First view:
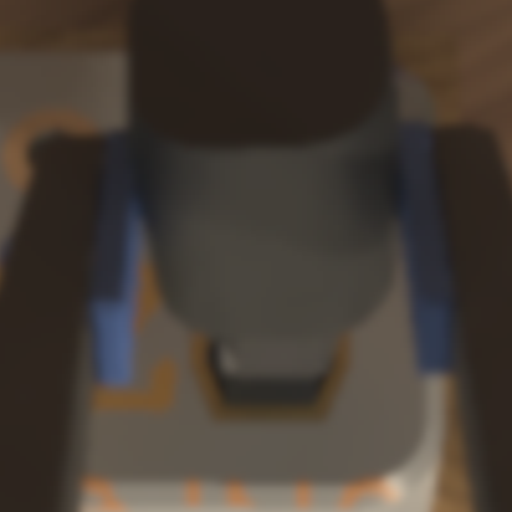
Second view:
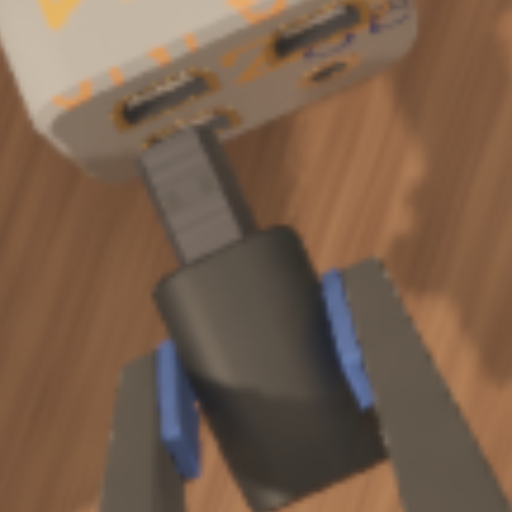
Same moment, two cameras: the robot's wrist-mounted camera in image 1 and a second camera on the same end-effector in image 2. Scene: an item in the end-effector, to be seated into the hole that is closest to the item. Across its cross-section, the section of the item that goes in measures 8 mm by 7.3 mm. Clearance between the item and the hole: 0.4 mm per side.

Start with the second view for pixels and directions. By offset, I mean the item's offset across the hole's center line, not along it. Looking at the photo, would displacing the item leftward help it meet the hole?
No

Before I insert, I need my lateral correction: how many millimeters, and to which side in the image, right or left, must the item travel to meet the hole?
0.8 mm, right

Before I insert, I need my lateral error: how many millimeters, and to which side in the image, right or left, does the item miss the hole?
0.8 mm, left

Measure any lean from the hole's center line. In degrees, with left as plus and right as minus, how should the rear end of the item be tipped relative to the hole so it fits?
+2°

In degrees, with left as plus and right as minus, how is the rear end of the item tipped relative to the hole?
-2°
